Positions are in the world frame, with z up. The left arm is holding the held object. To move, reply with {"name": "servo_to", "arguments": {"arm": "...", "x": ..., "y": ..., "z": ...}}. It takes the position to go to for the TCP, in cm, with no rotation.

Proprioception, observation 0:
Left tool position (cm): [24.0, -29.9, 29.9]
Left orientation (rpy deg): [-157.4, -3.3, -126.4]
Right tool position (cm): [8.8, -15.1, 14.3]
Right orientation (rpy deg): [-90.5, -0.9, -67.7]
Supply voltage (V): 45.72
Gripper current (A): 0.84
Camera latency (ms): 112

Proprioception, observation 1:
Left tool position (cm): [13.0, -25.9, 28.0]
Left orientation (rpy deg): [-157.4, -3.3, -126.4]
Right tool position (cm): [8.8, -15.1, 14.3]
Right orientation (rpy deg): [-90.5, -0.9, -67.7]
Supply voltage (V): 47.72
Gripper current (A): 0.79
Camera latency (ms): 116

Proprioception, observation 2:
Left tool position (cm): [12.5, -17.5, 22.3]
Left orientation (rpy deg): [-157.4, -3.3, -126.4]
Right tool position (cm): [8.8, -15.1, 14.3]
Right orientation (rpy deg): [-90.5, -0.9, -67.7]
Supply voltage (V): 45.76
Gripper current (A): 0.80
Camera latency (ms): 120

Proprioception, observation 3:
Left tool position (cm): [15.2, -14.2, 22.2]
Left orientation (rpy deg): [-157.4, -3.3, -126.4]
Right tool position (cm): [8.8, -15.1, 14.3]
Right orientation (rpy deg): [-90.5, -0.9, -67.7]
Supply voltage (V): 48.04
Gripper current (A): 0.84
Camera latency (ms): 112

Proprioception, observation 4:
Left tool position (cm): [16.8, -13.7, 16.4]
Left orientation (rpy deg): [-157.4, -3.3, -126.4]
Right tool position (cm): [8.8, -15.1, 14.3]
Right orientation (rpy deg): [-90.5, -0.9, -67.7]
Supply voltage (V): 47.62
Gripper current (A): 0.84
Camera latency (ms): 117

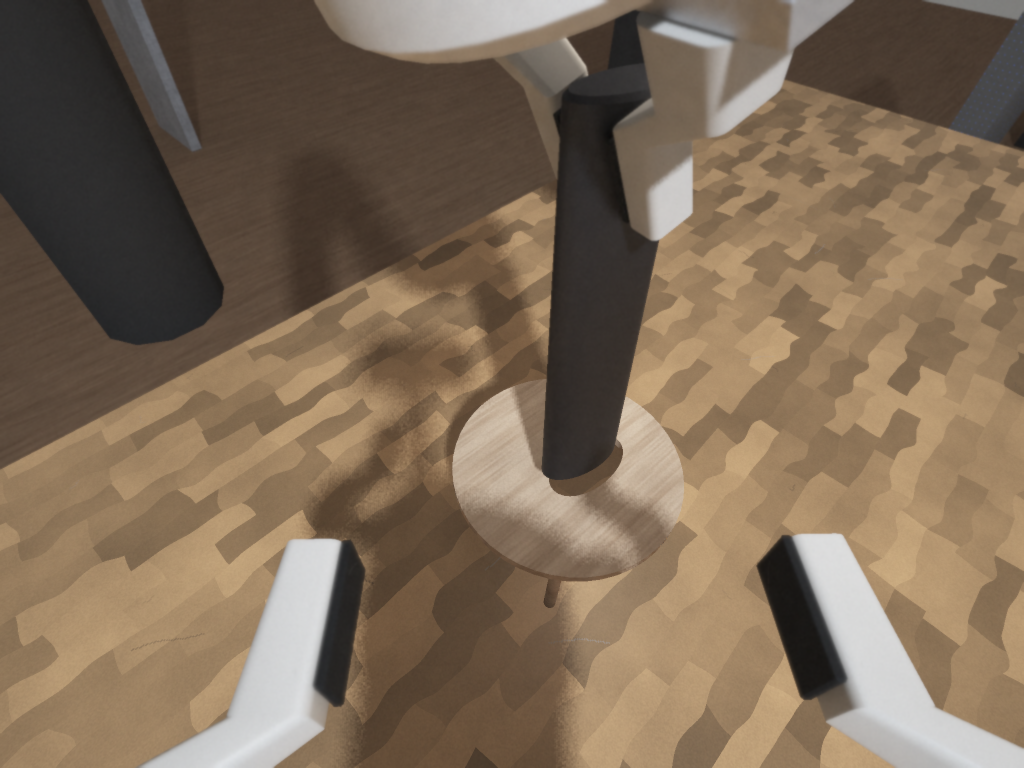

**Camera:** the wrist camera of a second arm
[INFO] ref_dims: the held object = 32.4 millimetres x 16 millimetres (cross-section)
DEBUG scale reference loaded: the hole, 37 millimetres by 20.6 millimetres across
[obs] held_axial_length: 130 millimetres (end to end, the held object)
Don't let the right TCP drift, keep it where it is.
{"name": "servo_to", "arguments": {"arm": "right", "x": 8.8, "y": -15.1, "z": 14.3}}

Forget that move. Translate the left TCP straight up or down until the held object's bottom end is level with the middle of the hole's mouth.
{"name": "servo_to", "arguments": {"arm": "left", "x": 16.8, "y": -13.7, "z": 15.3}}

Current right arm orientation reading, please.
[-90.5, -0.9, -67.7]
